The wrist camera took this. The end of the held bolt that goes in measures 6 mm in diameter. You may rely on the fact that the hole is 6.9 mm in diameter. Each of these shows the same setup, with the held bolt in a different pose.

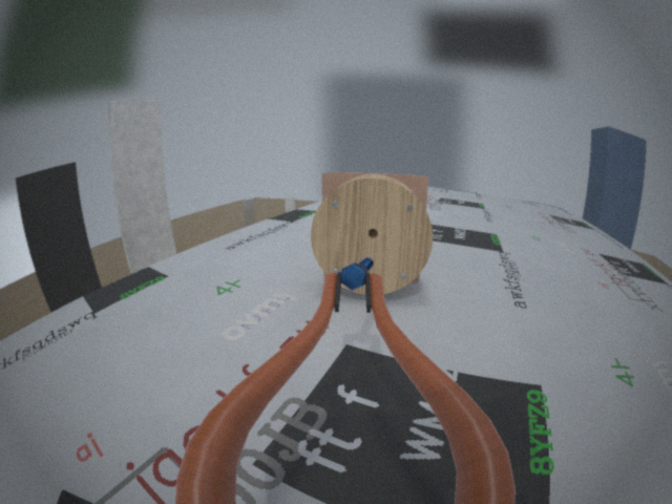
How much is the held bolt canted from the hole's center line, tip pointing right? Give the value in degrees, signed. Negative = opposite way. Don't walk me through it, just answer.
9
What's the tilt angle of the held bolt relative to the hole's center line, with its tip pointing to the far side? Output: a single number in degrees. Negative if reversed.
12

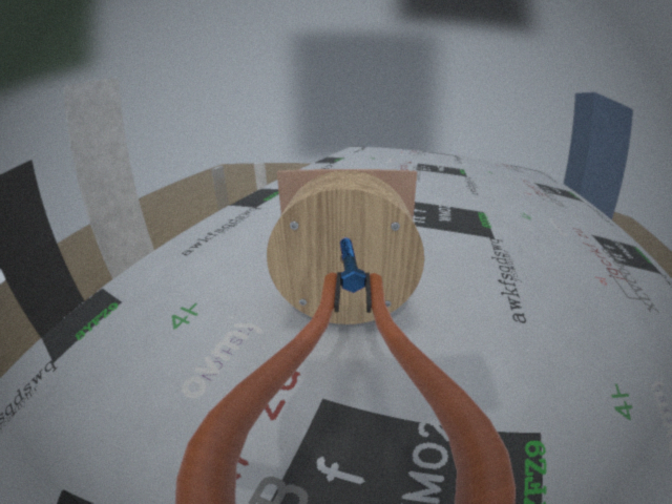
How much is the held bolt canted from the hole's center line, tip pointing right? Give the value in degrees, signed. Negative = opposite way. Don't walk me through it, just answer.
-8
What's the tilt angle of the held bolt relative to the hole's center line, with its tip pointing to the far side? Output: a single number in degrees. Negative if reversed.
-1

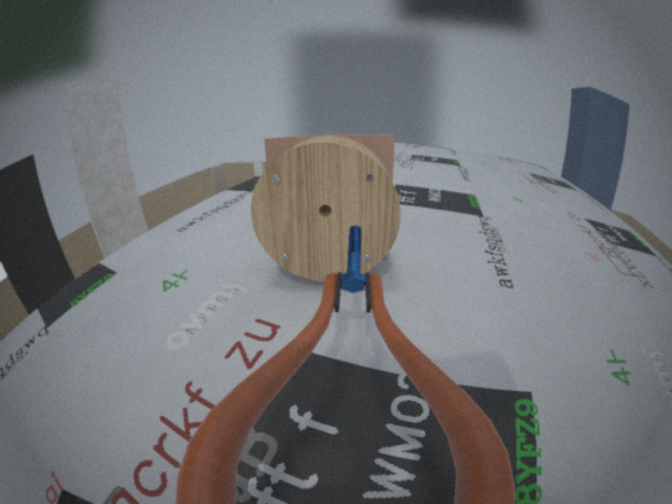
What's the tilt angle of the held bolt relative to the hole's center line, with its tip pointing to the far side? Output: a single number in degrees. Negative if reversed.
-18

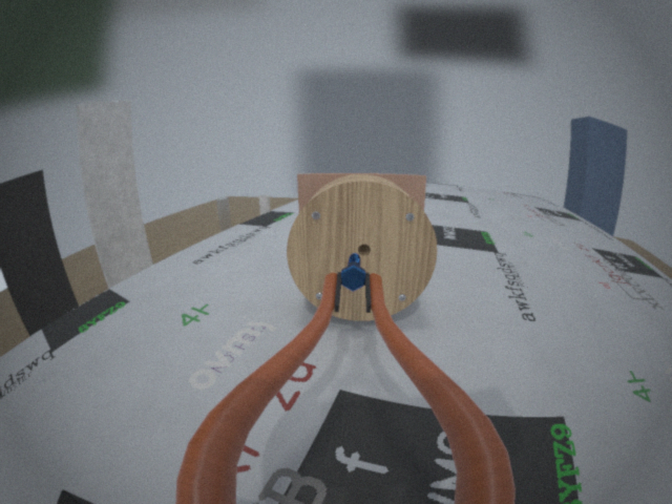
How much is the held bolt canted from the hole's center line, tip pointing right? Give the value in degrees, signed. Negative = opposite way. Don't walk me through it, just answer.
0
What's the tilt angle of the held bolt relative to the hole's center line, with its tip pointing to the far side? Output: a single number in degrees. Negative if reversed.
9

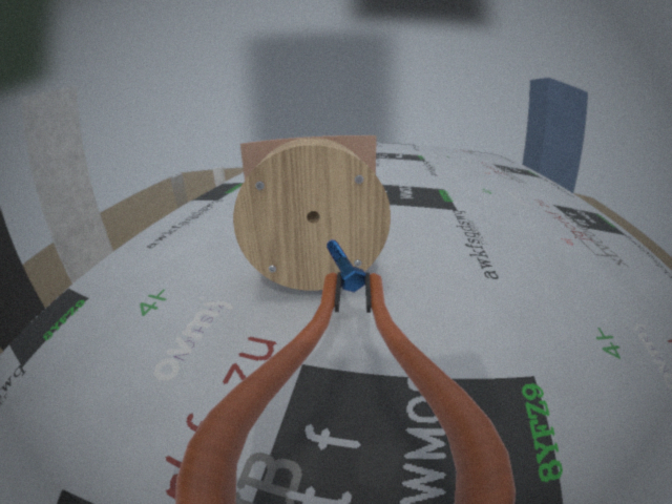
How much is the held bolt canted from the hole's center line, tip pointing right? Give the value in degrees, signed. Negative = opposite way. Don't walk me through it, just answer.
-11

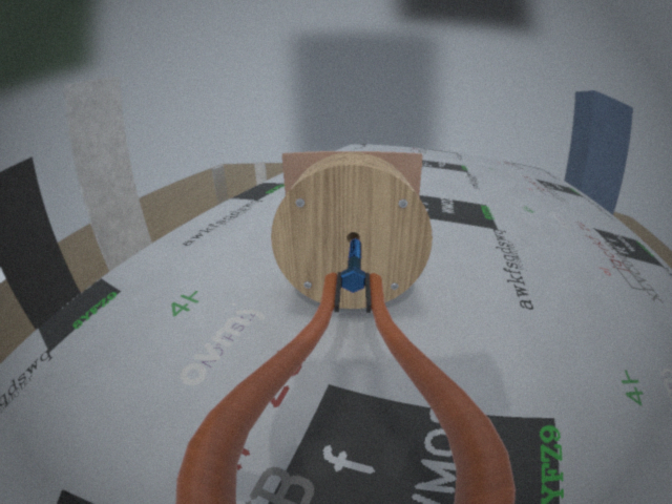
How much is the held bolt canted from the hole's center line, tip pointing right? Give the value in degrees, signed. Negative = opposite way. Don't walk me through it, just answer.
2
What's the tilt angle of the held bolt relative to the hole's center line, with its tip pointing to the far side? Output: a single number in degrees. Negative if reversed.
1
